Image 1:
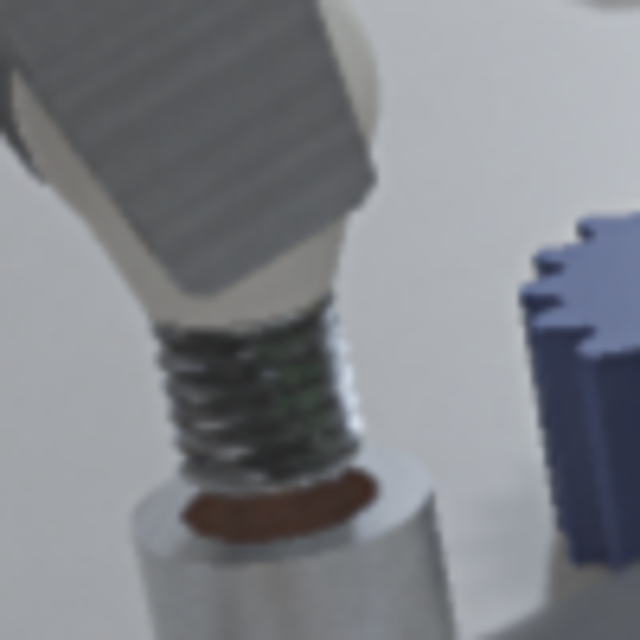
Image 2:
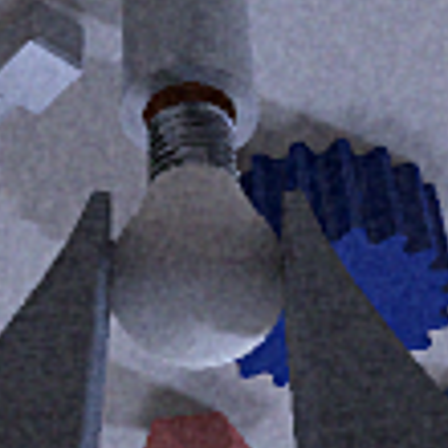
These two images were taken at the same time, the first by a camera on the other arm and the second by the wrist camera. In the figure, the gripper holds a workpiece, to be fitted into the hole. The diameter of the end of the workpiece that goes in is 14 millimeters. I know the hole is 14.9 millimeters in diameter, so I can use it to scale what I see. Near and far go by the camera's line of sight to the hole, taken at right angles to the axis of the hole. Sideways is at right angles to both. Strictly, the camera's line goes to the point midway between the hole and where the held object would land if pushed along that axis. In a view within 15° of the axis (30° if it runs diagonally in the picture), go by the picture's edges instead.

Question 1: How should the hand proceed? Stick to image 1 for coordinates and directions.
It's lined up and straight, so slide it straight in.
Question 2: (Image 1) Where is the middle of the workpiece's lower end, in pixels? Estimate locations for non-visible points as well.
x=272, y=461
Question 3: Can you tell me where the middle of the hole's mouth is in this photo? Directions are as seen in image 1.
x=281, y=501
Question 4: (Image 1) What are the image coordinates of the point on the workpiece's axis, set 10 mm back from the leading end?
x=248, y=339
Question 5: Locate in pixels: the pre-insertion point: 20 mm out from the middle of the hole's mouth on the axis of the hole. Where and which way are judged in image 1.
x=233, y=256
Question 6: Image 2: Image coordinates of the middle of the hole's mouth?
x=189, y=115
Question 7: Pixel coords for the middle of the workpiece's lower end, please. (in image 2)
x=190, y=130
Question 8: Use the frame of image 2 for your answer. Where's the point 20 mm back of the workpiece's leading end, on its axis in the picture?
x=195, y=226
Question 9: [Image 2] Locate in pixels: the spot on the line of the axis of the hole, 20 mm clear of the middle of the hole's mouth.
x=193, y=209
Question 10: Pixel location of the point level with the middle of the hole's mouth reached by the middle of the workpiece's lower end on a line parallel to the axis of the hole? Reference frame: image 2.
x=190, y=115
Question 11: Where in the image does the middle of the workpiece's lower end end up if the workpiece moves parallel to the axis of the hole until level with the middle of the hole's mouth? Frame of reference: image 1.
x=280, y=500
